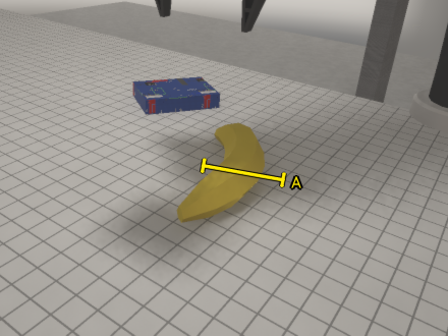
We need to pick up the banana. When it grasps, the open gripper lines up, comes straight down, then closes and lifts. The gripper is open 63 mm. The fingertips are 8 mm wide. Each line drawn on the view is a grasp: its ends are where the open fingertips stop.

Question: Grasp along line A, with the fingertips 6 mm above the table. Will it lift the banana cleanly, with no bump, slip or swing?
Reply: Yes.
